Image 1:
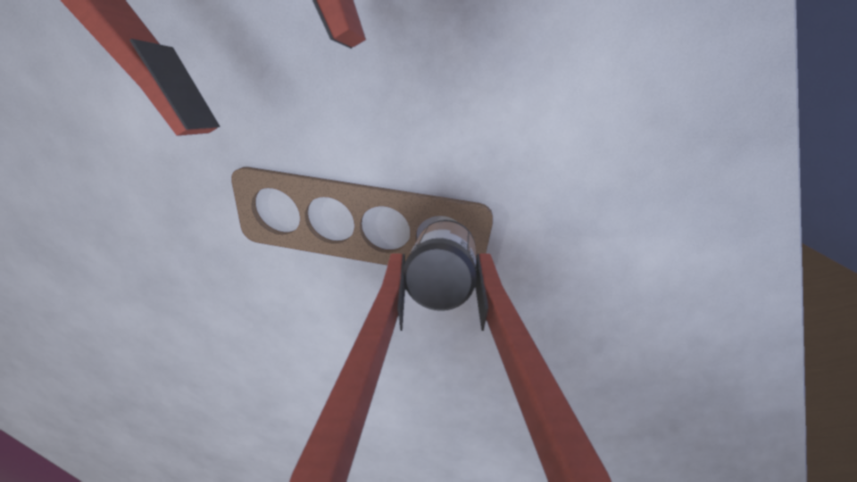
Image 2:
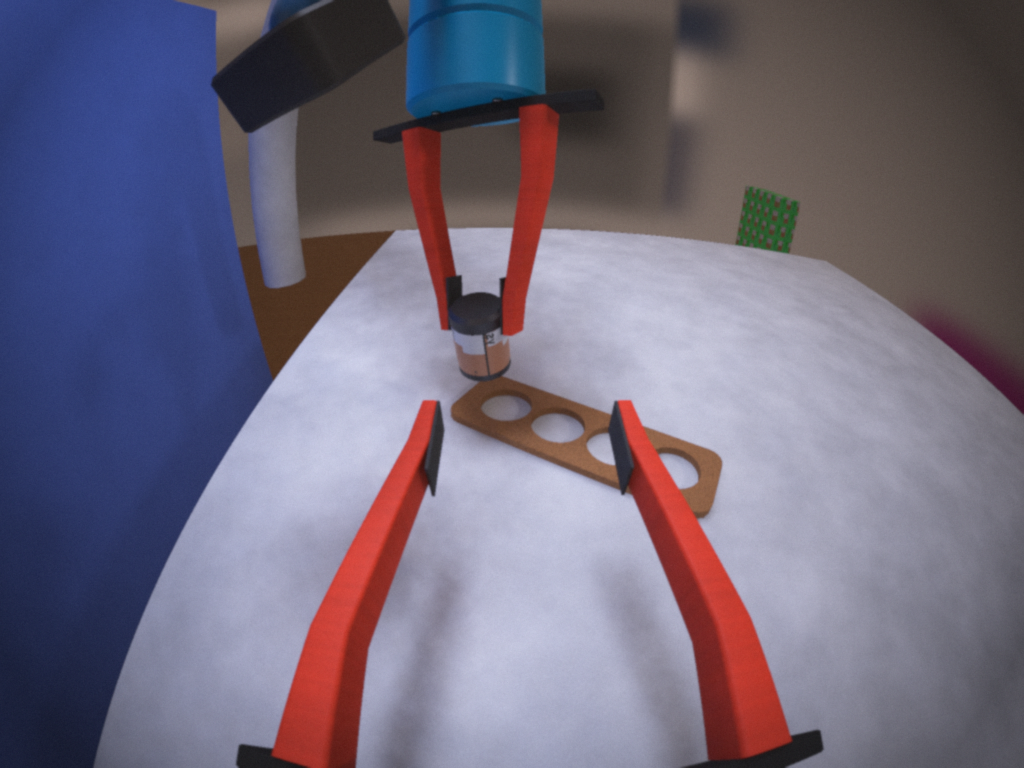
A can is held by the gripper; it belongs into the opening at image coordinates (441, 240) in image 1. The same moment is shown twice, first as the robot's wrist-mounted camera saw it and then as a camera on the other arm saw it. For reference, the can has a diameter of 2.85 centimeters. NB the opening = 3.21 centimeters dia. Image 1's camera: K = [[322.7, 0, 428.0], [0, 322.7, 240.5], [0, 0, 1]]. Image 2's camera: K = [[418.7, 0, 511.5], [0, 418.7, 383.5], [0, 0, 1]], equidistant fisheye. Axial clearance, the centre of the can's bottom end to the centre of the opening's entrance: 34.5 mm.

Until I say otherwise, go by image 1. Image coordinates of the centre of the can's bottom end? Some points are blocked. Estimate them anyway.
(446, 246)
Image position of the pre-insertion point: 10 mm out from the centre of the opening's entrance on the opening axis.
(439, 248)
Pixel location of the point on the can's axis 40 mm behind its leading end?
(438, 279)
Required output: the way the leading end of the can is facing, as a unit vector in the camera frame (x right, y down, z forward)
[0.13, -0.30, 0.95]
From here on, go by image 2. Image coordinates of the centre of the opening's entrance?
(506, 404)
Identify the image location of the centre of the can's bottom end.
(485, 366)
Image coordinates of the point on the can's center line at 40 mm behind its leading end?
(476, 305)
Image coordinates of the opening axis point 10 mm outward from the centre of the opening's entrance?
(506, 391)
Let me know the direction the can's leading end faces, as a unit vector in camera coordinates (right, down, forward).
[0.07, 0.72, 0.69]
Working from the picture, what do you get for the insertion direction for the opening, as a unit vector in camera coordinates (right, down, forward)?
[-0.02, 0.82, 0.57]
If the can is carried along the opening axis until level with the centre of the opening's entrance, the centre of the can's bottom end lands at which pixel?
(486, 415)
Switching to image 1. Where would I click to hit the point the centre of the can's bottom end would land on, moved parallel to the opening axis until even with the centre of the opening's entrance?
(451, 218)
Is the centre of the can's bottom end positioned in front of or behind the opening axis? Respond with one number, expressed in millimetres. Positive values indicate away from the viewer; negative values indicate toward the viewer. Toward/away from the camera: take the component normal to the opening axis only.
-15.9
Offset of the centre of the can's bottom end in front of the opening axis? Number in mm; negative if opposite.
15.9
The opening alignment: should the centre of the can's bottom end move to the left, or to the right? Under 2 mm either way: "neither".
Left
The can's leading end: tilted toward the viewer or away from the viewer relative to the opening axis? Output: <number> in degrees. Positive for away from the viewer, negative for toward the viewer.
11
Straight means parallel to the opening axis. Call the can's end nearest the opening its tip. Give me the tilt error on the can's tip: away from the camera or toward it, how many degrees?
Away from the camera, 11°
